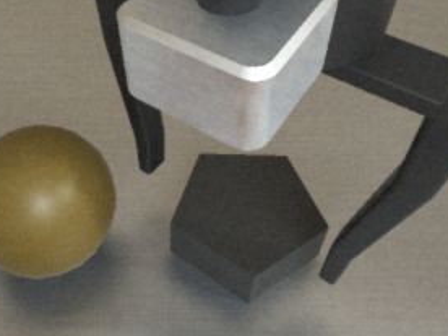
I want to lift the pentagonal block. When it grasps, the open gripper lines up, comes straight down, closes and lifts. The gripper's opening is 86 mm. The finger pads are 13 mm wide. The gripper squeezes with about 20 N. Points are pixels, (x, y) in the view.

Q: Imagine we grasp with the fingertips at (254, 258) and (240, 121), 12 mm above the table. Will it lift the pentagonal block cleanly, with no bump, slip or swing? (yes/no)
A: no
